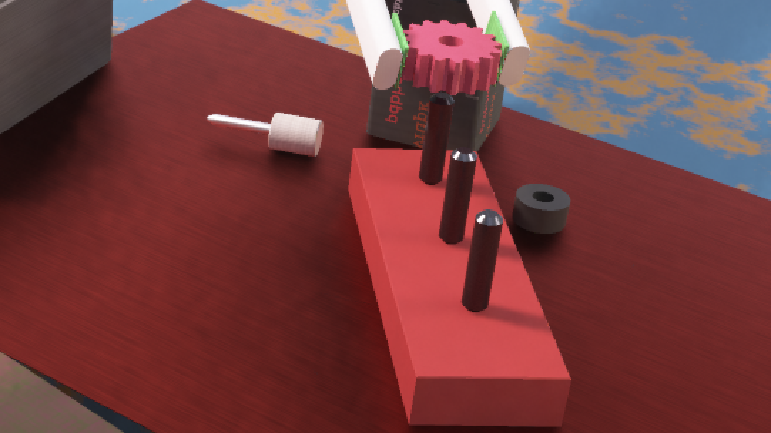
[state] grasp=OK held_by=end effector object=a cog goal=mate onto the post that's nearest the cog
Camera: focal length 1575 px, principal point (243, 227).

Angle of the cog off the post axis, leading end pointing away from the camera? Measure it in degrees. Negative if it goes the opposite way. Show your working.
Leading end at (446, 72)
10 mm back along its center line: (449, 49)
If it were straight, that would be at (449, 49)
The difference has a component of 0.0 px closer to the camera
At about 1.04 px/mm, that's 0.0 / 1.04 = 0.0 mm
Its top leans asin(0.0 / 10) = 0° that way
=> 0

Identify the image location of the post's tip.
(442, 95)

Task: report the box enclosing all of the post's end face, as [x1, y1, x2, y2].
[435, 92, 449, 98]

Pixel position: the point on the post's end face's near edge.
(442, 98)

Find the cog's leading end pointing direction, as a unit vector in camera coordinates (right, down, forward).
[-0.07, 0.86, 0.51]

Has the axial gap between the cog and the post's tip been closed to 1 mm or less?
No

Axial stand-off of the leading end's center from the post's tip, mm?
9.8 mm

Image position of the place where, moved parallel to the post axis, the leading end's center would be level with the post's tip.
(442, 95)
